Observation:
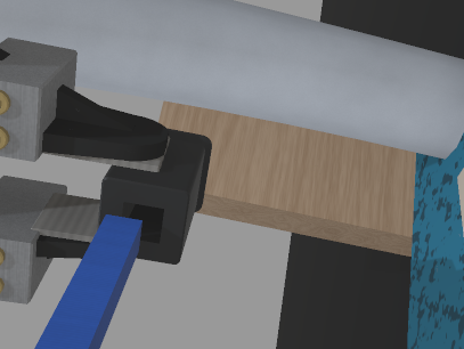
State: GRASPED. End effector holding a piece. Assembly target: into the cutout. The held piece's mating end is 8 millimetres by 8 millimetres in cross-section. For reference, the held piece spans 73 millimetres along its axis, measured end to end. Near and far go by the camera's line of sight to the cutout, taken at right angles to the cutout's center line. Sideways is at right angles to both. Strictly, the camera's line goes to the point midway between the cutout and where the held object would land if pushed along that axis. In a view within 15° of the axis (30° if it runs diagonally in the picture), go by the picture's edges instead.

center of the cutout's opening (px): [141, 223]
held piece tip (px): [122, 232]
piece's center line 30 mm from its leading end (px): [87, 309]
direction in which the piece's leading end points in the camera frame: [-0.04, -0.43, 0.90]
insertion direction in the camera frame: [-0.04, -0.43, 0.90]
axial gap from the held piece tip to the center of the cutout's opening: 2.6 mm
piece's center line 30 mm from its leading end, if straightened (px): [86, 308]
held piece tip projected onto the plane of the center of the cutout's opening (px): [125, 227]

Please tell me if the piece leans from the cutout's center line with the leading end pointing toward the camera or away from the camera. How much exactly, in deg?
0 degrees

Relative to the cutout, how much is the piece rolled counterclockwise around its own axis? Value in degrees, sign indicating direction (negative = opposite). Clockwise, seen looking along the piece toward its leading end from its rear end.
0

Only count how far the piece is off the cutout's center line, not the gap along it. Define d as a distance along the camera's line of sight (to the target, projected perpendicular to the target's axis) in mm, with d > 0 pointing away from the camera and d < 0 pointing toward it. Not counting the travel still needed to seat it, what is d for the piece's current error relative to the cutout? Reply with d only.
2.6

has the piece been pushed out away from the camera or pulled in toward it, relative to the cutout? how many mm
pushed out away from the camera, 2.6 mm

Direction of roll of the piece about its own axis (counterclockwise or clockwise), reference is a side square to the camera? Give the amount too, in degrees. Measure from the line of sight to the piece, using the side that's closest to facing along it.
counterclockwise, 15 degrees
